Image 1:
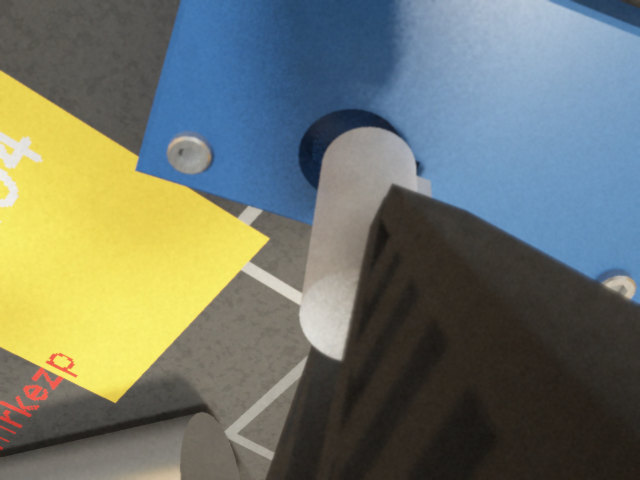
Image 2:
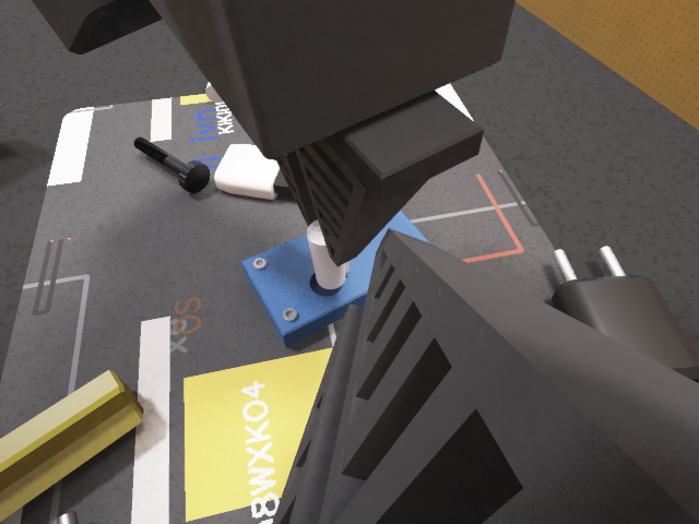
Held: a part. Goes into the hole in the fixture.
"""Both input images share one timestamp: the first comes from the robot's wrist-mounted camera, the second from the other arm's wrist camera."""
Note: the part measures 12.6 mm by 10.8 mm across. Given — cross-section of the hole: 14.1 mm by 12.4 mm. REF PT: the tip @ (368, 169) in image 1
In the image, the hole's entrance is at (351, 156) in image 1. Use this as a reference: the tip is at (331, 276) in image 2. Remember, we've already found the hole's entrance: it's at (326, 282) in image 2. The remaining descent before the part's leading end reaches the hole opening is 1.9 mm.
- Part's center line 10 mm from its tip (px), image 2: (328, 261)
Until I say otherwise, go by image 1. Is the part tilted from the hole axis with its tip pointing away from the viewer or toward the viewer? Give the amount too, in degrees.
2° away
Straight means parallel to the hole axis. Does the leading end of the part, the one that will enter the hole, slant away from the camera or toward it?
away
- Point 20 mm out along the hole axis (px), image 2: (324, 248)
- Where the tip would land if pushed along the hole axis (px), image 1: (368, 161)
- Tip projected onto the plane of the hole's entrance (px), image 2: (331, 279)
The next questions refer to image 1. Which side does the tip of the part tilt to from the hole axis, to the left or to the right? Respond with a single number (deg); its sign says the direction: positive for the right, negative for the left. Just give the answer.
+3
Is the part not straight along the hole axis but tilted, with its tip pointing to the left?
No
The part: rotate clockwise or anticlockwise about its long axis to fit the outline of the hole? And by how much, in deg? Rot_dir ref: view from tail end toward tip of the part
0°
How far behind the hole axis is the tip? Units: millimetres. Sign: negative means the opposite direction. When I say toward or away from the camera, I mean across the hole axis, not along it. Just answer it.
+0.8
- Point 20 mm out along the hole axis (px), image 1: (355, 262)
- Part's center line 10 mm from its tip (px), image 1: (366, 216)
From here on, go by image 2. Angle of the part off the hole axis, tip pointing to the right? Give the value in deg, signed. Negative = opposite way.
+4
